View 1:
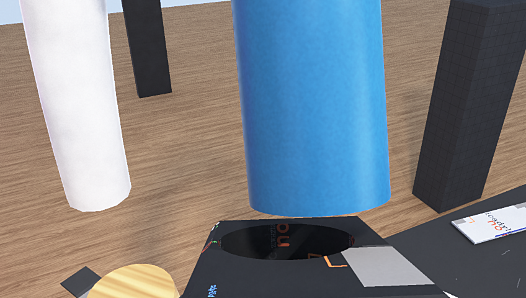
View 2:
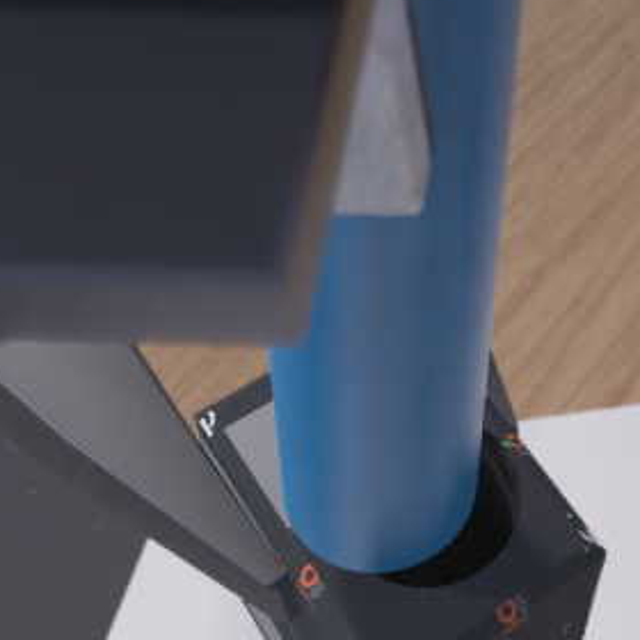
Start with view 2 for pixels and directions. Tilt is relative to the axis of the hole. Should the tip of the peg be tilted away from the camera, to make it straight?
Yes
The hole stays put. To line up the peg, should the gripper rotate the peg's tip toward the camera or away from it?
Rotate the tip 4° away from the camera.
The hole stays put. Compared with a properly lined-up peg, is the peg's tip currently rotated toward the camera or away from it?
The tip is rotated 4° toward the camera.
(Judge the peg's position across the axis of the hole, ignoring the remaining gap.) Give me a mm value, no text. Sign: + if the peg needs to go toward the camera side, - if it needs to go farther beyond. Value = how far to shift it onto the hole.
-1.2
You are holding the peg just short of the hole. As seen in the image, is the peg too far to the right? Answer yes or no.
No
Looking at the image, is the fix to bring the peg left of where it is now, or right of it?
The fix is to bring it right.
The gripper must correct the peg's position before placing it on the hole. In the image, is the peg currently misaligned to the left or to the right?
To the left
